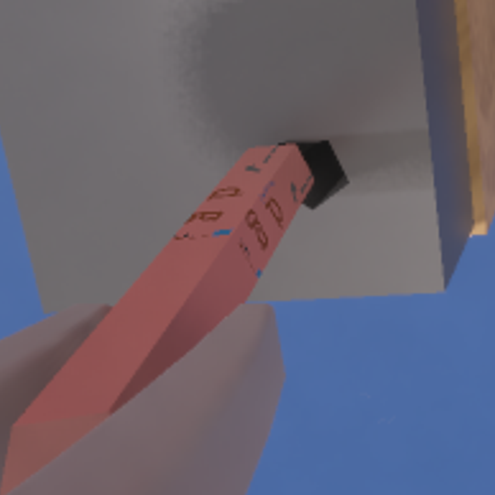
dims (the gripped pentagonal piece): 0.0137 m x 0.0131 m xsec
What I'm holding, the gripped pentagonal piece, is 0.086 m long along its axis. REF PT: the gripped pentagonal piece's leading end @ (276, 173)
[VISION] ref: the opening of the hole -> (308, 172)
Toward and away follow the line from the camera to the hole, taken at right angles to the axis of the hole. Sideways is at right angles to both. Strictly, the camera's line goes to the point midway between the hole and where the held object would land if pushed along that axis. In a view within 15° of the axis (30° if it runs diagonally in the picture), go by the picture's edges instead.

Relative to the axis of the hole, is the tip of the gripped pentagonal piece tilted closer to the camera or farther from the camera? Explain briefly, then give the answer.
Tip at (276, 173)
50 mm back along its center line: (189, 297)
If it were straight, that would be at (129, 307)
The difference has a component of 41.9 px closer to the camera
At about 6.36 px/mm, that's 41.9 / 6.36 = 6.6 mm
Its back end leans asin(6.6 / 50) = 8° that way, so its tip points farther from the camera
Answer: Farther
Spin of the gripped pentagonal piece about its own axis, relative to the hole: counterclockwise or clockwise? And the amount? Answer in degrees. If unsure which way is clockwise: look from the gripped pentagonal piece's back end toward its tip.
0°
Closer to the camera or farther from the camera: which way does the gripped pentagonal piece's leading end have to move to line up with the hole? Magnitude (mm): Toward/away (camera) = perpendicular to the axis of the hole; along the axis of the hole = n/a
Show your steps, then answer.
Tip at (276, 173), hole at (308, 172)
Gap along the axis ≈ 3.1 mm
Pushed straight in, it lands at (282, 167)
Its miss has a component of 12.1 px farther from the camera
Scale that way ≈ 4.59 px/mm
Offset = 12.1 / 4.59 = 2.6 mm
Answer: Closer, 2.6 mm
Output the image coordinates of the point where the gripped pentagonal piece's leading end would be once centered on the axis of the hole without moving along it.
(302, 178)
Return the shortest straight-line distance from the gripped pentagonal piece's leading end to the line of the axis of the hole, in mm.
5.0 mm
